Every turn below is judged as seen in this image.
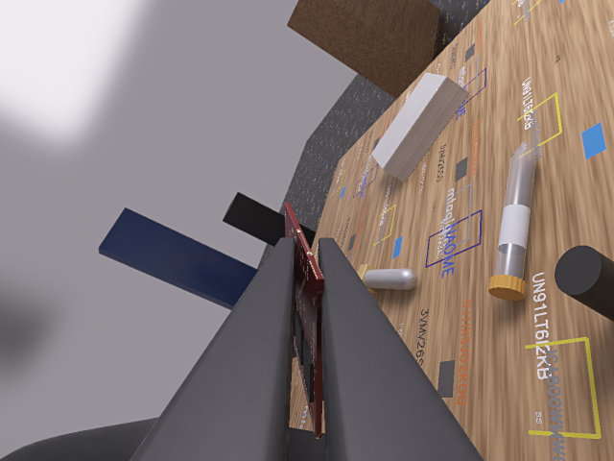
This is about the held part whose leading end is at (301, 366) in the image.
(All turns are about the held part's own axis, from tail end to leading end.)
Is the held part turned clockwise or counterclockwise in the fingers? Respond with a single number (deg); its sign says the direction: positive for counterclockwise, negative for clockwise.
10
